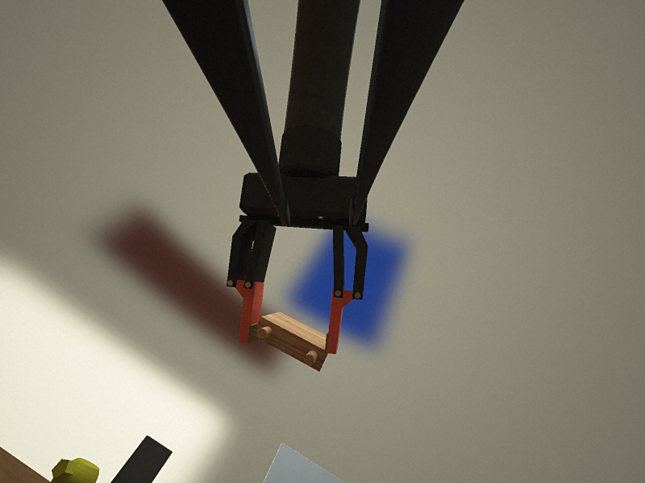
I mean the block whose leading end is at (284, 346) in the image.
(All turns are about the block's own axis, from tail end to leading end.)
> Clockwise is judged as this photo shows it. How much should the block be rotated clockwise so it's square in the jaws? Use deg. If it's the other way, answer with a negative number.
-20.1
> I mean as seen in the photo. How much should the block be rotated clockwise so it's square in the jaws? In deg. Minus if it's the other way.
-20.1
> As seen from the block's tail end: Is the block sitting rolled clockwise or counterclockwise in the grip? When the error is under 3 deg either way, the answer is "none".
Counterclockwise
